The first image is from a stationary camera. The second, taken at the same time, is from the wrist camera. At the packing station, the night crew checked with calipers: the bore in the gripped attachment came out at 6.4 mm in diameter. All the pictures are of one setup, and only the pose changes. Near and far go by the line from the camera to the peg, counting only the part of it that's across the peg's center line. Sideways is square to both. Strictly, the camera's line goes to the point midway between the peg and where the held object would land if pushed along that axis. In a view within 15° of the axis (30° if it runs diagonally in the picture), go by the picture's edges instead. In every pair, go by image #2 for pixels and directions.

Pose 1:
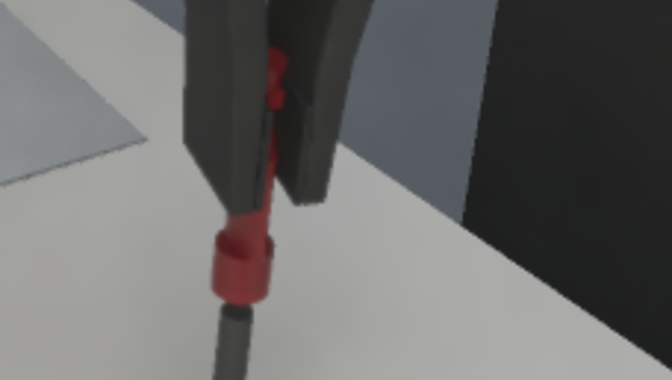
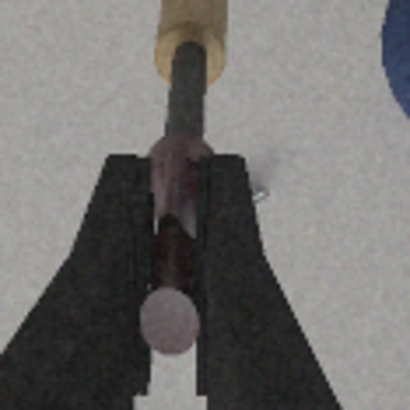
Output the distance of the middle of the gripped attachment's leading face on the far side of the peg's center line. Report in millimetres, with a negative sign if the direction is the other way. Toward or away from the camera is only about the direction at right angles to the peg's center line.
0.0
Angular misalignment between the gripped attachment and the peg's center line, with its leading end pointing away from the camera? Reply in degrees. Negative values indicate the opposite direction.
0

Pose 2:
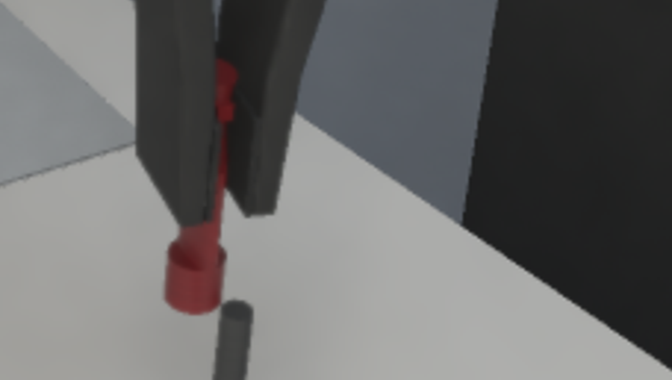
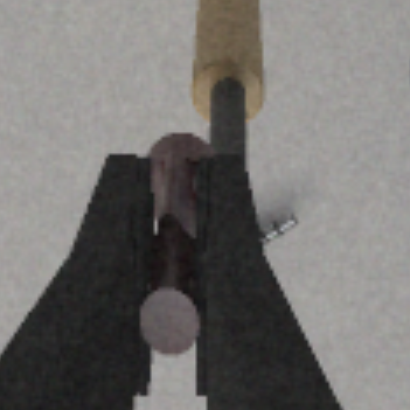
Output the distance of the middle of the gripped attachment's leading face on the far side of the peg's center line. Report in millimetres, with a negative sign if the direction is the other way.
-4.7
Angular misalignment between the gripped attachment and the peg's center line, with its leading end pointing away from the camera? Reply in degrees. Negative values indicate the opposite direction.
0

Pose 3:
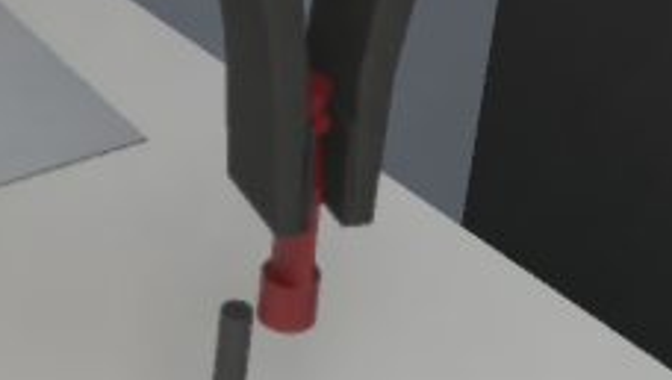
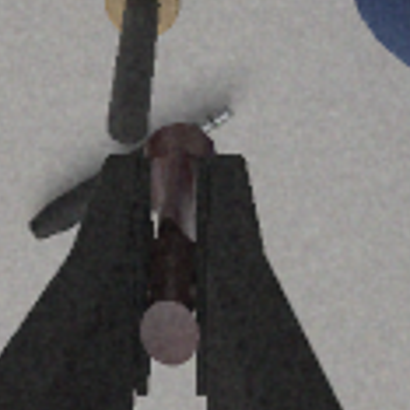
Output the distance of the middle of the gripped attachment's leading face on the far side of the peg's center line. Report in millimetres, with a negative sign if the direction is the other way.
3.8
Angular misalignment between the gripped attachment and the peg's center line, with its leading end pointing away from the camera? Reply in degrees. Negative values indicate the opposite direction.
2

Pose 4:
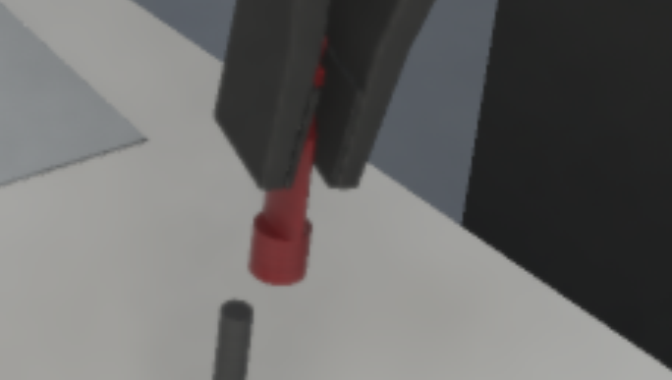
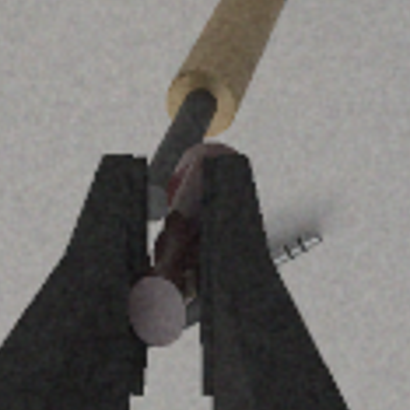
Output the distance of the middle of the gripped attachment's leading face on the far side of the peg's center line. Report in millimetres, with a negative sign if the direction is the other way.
-9.5
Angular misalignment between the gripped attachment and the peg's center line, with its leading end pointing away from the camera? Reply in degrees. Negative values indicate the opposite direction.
3

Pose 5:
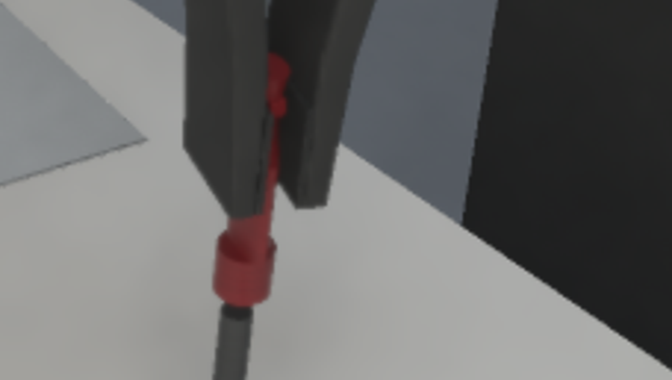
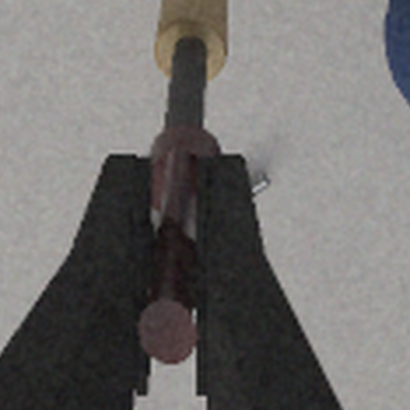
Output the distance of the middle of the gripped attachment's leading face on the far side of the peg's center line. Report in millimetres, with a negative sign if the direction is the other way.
-1.1
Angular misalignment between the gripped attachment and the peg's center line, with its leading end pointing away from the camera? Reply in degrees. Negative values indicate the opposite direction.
-2
